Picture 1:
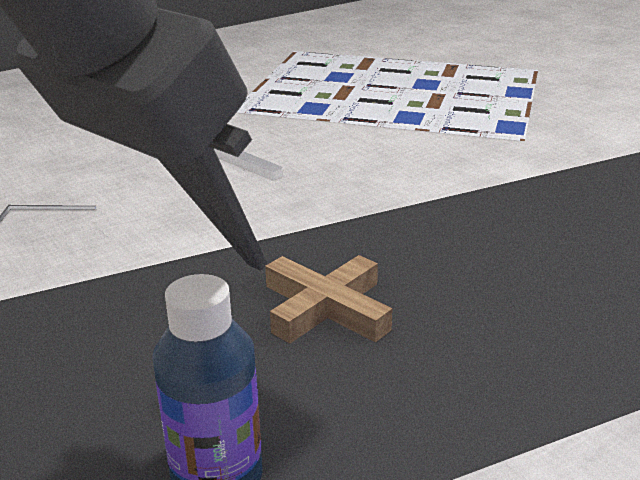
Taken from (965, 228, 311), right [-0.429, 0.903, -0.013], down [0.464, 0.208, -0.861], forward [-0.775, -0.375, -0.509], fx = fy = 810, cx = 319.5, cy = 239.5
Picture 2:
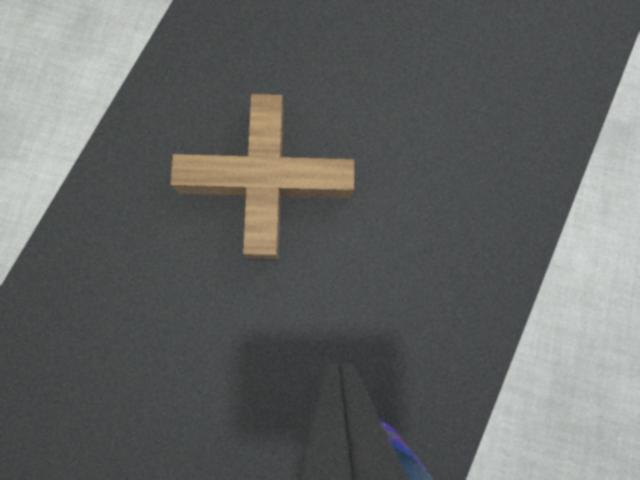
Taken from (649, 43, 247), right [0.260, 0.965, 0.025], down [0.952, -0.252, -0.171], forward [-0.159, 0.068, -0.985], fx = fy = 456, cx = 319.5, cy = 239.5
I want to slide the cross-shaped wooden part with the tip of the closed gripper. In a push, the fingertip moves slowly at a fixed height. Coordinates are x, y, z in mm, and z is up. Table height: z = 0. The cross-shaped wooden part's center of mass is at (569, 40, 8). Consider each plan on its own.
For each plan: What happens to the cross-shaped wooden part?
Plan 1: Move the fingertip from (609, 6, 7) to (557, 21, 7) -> It slides, and turns clockwise by about 20° (seen from above).
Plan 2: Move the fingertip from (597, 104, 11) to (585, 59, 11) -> It slides, and turns clockwise by about 10° (seen from above).
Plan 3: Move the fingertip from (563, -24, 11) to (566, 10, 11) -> It slides along with almost no turn.
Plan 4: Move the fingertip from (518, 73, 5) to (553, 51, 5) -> It slides, and turns counterclockwise by about 15° (seen from above).
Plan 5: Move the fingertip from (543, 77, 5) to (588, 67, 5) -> It slides, and turns clockwise by about 30° (seen from above).
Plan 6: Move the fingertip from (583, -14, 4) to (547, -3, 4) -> It slides, and turns clockwise by about 20° (seen from above).
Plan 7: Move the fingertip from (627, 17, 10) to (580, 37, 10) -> It slides along with almost no turn.
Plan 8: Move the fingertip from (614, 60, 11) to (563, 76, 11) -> It slides, and turns counterclockwise by about 30° (seen from above).
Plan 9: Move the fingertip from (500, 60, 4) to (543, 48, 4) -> It slides along with almost no turn.
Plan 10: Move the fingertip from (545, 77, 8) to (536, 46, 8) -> It slides, and turns counterclockwise by about 20° (seen from above).
